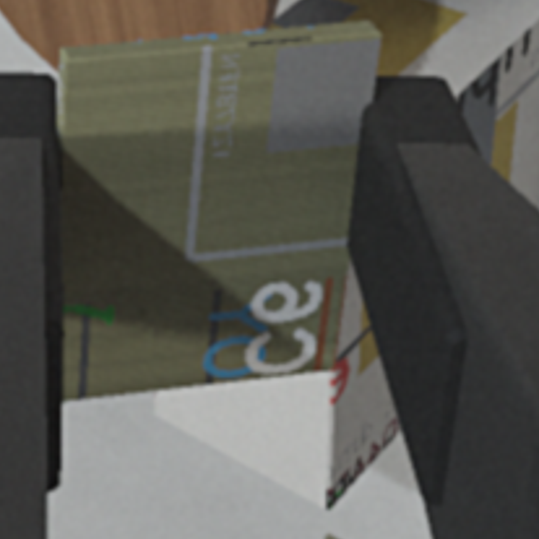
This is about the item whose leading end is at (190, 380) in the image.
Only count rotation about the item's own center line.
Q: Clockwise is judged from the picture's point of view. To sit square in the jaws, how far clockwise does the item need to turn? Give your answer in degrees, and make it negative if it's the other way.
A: 13

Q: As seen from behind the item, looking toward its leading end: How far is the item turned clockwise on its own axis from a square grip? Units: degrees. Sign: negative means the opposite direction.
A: -13
